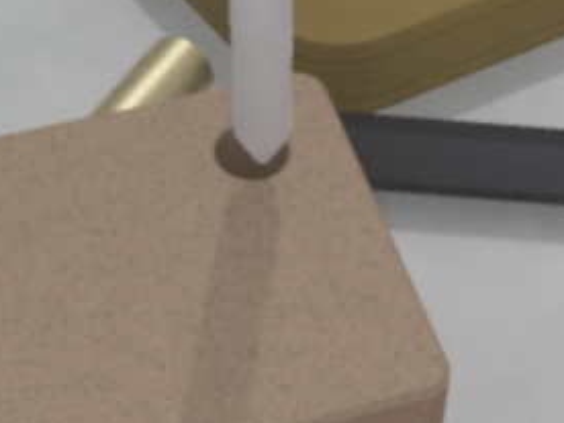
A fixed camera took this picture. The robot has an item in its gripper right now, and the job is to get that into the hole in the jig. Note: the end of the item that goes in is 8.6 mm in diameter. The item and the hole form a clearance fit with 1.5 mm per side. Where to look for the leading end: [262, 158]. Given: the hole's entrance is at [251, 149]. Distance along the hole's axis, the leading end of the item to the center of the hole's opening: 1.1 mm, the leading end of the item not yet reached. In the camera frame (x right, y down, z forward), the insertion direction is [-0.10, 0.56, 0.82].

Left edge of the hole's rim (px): [214, 148]
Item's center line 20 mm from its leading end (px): [261, 76]
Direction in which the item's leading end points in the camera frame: [-0.09, 0.50, 0.86]
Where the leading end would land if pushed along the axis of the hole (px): [262, 162]
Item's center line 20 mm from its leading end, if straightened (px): [263, 68]
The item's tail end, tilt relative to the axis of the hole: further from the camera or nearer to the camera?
Nearer
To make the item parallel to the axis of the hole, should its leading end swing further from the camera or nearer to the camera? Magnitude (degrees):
4 deg nearer
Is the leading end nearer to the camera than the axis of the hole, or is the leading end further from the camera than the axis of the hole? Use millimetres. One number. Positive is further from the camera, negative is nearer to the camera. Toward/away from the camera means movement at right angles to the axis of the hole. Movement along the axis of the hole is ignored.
-2.7
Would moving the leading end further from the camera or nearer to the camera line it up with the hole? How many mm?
2.7 mm further
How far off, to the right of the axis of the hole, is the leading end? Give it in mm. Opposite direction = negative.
1.6
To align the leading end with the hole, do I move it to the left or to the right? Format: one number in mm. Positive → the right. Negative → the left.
-1.6
